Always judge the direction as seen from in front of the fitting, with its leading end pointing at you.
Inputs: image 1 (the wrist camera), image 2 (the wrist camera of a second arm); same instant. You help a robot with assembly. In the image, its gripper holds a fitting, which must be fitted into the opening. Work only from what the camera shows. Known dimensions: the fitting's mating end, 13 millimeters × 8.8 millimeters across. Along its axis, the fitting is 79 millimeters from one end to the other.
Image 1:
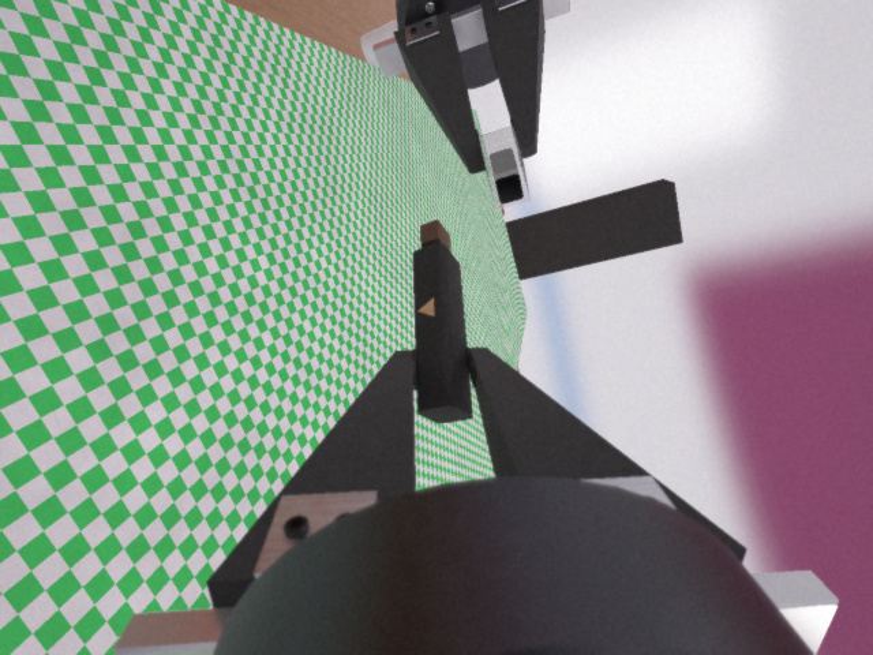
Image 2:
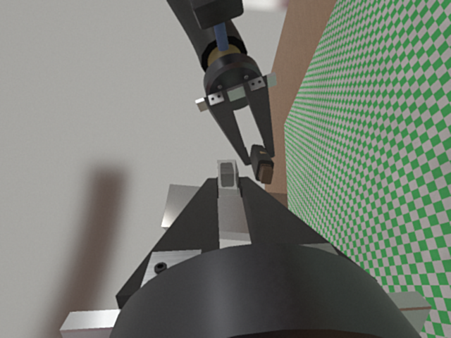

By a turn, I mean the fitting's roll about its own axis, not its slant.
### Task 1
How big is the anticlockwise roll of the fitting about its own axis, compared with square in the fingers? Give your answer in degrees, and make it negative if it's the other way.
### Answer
-27
